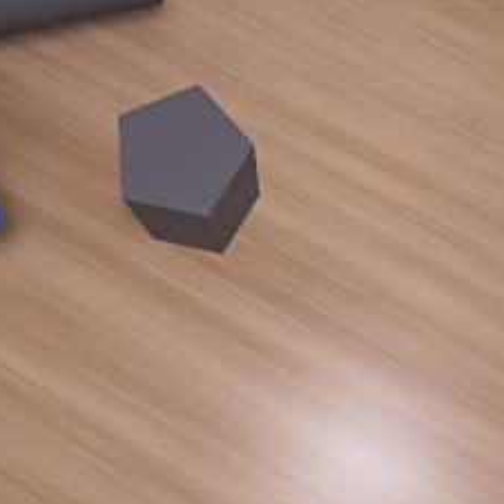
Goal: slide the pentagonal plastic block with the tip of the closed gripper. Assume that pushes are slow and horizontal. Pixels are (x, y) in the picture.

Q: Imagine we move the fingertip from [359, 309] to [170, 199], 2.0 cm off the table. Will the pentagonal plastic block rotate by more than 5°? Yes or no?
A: Yes
